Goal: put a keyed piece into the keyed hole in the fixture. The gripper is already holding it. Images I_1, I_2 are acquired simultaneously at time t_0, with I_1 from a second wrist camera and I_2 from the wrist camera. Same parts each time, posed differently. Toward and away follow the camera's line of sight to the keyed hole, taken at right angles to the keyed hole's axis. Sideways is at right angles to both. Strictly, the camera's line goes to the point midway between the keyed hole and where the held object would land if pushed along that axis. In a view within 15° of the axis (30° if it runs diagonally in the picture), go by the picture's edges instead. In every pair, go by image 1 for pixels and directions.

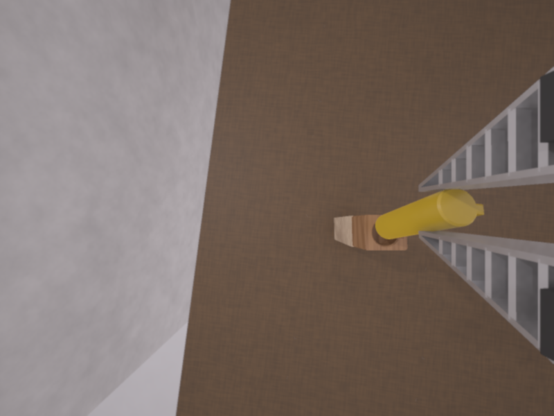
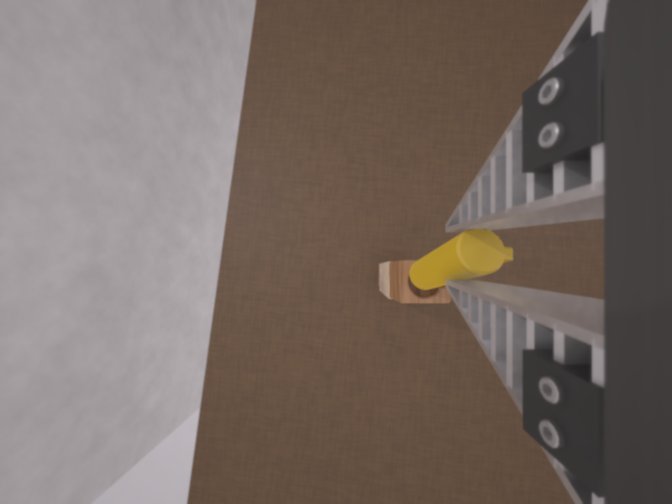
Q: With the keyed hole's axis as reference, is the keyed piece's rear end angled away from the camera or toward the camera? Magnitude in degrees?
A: toward, 1.2 deg
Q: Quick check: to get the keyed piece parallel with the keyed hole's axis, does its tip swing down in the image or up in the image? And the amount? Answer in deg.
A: up, 9.3 deg
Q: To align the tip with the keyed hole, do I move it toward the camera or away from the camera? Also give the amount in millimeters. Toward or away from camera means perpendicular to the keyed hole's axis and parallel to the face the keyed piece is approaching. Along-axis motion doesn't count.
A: away, 4.2 mm

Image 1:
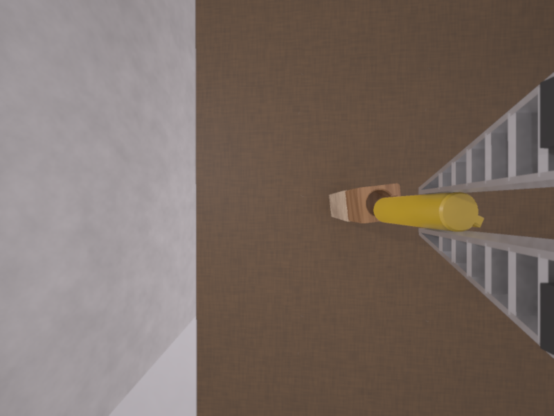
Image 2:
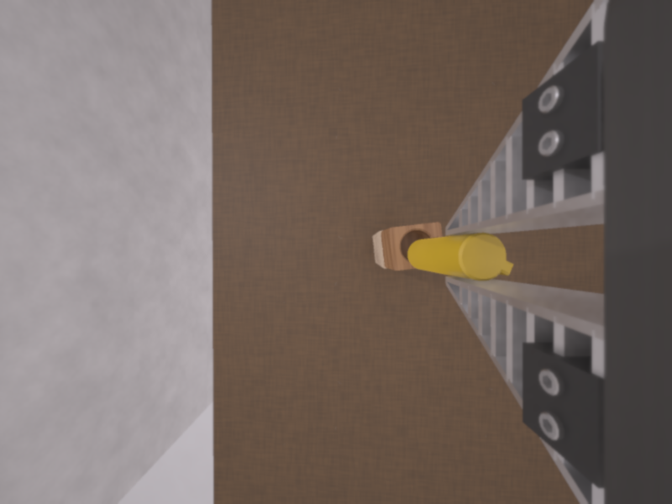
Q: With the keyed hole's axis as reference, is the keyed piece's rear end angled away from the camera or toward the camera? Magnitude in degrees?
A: away, 0.4 deg
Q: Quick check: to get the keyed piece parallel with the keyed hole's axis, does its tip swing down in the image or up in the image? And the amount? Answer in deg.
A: down, 0.1 deg
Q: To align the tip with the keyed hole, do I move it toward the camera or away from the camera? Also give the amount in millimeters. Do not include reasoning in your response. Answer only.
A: toward, 1.1 mm

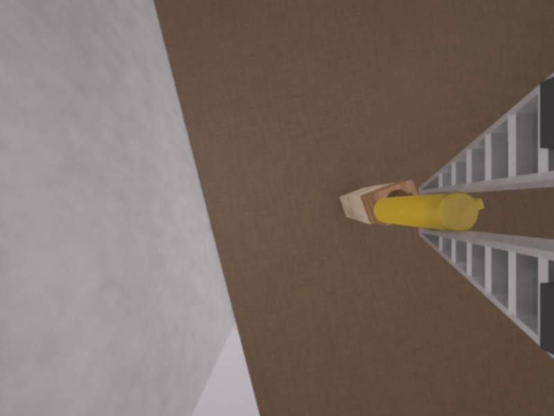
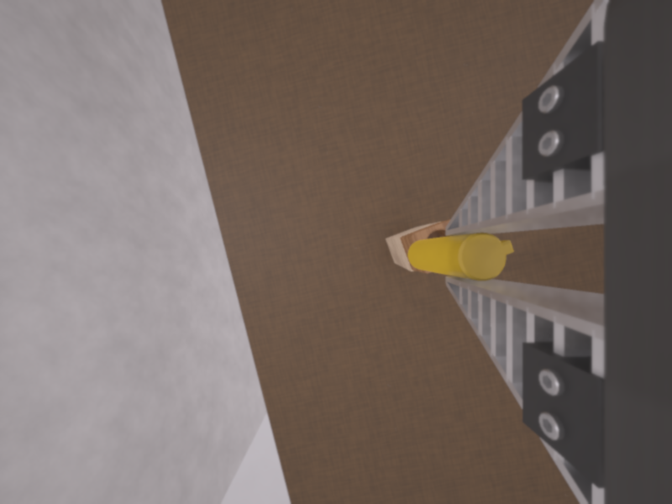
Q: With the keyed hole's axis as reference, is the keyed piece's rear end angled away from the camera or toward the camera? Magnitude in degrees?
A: 0.0 deg
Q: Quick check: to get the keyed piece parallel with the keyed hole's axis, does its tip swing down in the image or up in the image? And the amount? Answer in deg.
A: 0.0 deg
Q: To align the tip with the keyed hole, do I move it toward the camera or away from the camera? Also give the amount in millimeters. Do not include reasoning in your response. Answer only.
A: away, 17.0 mm

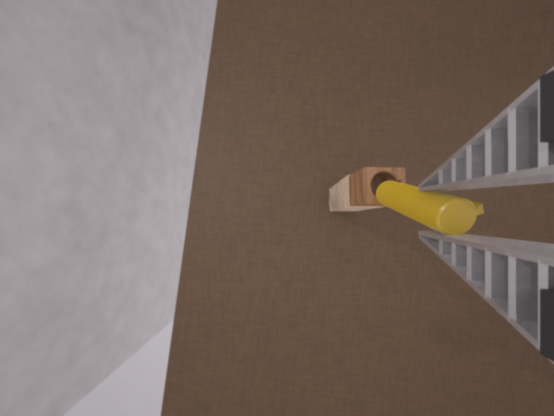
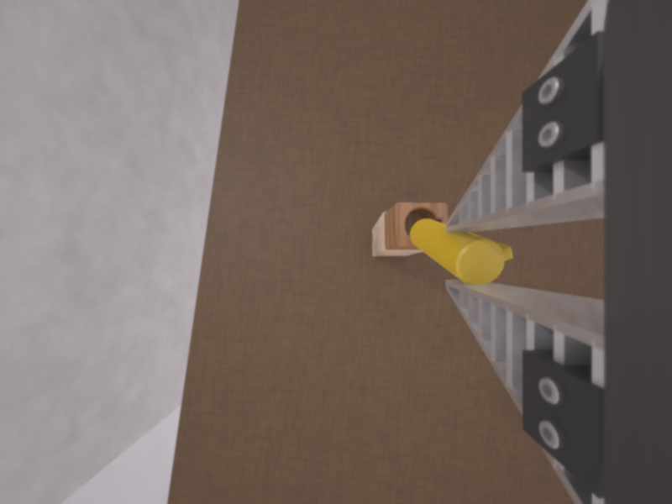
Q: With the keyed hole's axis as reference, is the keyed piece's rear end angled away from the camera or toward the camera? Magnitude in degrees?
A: toward, 8.1 deg
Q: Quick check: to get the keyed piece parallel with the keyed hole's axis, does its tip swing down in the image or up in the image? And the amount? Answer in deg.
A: down, 16.4 deg

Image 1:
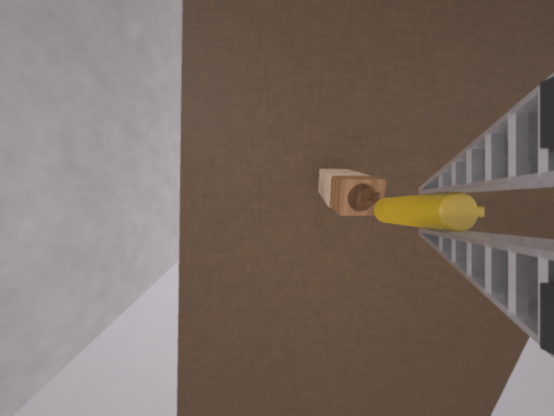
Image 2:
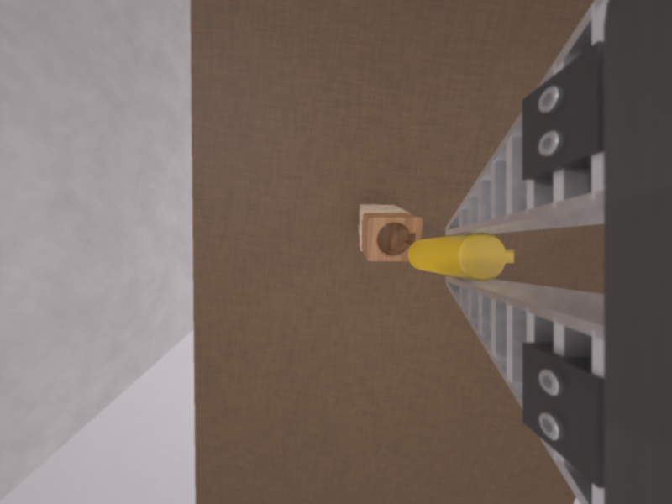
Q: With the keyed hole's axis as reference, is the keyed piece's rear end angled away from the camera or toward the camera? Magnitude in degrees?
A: toward, 6.0 deg
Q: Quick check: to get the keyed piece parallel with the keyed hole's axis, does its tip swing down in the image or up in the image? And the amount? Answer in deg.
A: up, 12.4 deg
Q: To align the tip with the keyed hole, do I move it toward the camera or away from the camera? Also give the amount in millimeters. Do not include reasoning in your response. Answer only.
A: toward, 19.4 mm
